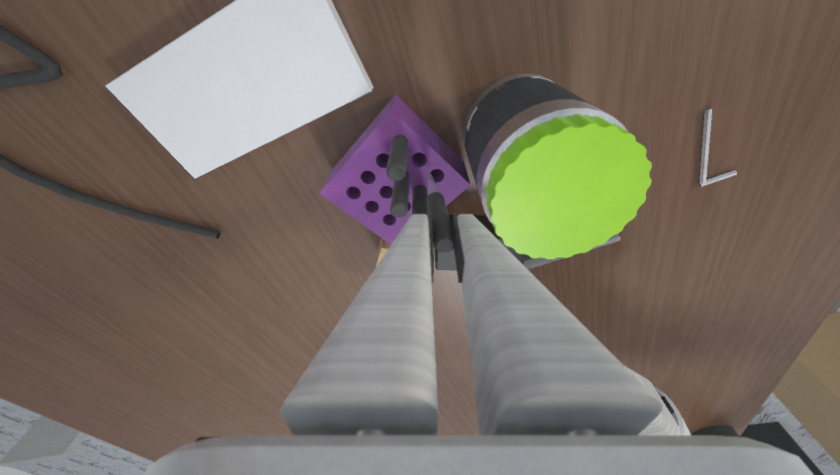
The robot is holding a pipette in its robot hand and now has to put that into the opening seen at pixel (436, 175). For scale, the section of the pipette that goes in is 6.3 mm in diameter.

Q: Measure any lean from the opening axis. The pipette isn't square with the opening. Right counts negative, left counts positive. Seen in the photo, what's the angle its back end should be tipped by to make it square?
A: 3.7°
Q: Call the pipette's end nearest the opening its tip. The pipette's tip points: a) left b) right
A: a
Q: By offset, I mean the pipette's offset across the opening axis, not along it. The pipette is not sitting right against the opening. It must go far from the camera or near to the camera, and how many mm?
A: Far from the camera, by 3.6 mm.
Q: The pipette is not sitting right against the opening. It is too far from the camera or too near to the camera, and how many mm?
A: Too near to the camera, by 3.6 mm.
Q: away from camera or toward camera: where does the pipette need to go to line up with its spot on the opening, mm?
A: away from camera, 3.6 mm
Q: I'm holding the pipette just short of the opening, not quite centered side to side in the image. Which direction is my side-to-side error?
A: Leftward.
